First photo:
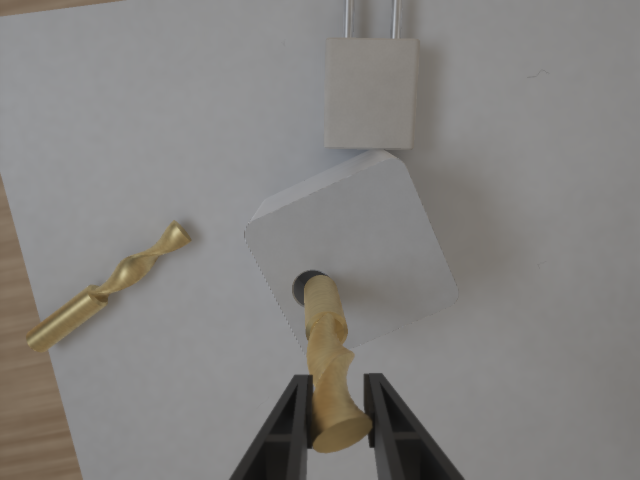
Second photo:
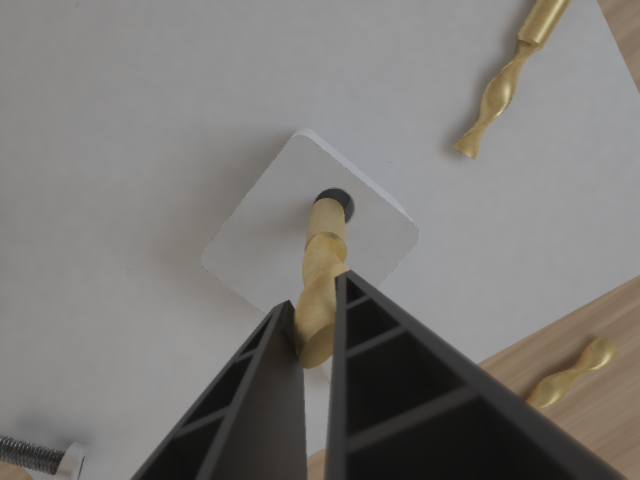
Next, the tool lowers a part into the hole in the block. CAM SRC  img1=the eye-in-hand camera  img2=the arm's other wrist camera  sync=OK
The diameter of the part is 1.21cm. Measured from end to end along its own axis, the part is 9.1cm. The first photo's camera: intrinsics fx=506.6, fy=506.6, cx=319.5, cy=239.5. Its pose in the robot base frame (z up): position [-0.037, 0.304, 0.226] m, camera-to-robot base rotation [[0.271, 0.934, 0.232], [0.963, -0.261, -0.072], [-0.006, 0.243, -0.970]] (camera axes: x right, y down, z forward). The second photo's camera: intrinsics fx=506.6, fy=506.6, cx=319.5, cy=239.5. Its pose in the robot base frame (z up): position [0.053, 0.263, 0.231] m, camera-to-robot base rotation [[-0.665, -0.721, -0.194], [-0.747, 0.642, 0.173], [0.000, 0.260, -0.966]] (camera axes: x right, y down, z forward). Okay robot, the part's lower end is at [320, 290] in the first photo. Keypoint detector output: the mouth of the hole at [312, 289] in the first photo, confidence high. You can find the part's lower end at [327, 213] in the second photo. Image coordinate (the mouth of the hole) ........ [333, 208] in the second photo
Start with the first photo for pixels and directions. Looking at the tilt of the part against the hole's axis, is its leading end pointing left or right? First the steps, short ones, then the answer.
Leading end at [320, 290]
50 mm back along its center line: [328, 345]
If it were straight, that would be at [319, 354]
The difference has a component of 9.1 px right
At about 3.76 px/mm, that's 9.1 / 3.76 = 2.4 mm
Its rear end leans asin(2.4 / 50) = 3° that way, so its leading end points left
Answer: left
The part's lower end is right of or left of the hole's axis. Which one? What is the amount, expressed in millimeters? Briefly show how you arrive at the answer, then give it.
Leading end at [320, 290], hole at [312, 289]
Gap along the axis ≈ 1.8 mm
Pushed straight in, it lands at [320, 288]
Its miss has a component of 7.6 px right
Scale that way ≈ 2.73 px/mm
Offset = 7.6 / 2.73 = 2.8 mm
Answer: right, 2.8 mm
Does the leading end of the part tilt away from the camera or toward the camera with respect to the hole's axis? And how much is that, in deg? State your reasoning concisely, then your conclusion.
Leading end at [320, 290]
50 mm back along its center line: [328, 345]
If it were straight, that would be at [319, 354]
The difference has a component of 8.4 px toward the camera
At about 3.45 px/mm, that's 8.4 / 3.45 = 2.4 mm
Its rear end leans asin(2.4 / 50) = 3° that way, so its leading end points away from the camera
Answer: away, 3°
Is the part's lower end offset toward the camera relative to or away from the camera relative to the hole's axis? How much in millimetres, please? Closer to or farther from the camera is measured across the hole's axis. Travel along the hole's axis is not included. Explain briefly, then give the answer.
Leading end at [320, 290], hole at [312, 289]
Gap along the axis ≈ 1.8 mm
Pushed straight in, it lands at [320, 288]
Its miss has a component of 1.3 px toward the camera
Scale that way ≈ 2.59 px/mm
Offset = 1.3 / 2.59 = 0.5 mm
Answer: toward, 0.5 mm
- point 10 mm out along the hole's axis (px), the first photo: [312, 299]
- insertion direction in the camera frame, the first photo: [0.01, -0.24, 0.97]
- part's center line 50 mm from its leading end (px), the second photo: [325, 264]
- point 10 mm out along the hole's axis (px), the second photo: [334, 214]
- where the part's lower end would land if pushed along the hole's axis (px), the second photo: [327, 212]
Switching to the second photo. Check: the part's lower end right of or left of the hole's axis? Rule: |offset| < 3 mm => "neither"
neither
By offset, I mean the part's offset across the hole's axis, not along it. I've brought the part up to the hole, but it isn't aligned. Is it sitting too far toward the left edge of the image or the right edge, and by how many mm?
The left edge, 2.3 mm
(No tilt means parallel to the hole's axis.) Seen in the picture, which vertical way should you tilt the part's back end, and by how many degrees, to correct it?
Up, 4°
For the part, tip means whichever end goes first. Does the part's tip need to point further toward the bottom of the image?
Yes
